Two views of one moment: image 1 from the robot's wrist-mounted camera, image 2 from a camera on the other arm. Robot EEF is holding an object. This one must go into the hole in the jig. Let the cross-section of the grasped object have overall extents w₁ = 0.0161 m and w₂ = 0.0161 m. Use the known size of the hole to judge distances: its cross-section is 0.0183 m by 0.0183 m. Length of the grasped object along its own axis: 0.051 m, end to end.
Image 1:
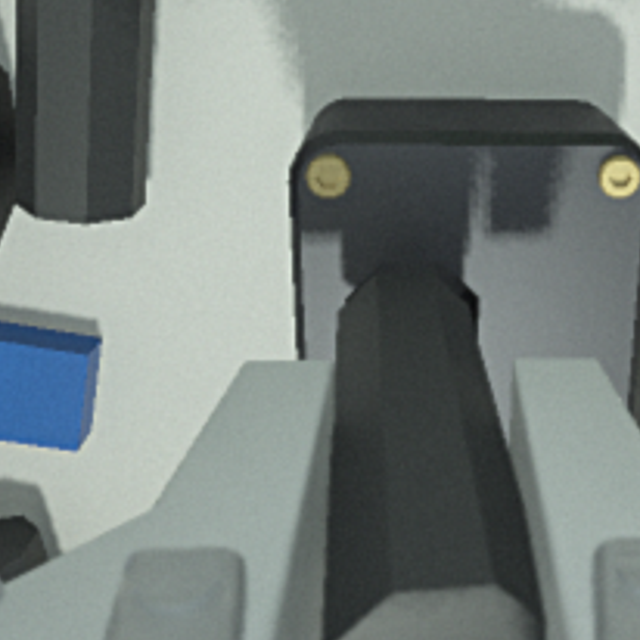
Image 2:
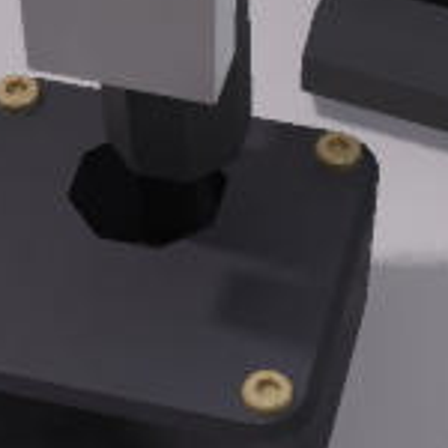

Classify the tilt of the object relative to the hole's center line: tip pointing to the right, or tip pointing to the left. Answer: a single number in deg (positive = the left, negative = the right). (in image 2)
-2
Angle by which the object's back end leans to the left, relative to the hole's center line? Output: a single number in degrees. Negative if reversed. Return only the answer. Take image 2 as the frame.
+2
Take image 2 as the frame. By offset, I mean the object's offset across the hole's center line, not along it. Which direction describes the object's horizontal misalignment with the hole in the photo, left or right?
Right
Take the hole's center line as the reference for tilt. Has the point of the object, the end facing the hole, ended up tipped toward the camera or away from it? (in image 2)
Away from it
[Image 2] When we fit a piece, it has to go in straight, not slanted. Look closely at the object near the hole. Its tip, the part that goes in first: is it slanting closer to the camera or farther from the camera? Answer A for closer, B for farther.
B
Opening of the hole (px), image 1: (412,322)
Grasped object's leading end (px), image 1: (403,332)
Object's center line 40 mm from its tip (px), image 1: (429,565)
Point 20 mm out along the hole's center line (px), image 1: (413,398)
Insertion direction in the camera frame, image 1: [-0.09, -0.30, 0.95]
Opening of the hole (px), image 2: (147,187)
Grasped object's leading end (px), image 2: (179,126)
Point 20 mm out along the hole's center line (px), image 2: (144,69)
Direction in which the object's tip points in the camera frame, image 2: [0.06, 0.57, 0.82]
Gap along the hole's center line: 10 mm
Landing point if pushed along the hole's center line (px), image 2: (179,186)
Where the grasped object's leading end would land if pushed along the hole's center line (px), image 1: (404,298)
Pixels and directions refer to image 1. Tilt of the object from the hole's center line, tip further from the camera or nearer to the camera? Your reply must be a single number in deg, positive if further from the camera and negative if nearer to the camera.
-1
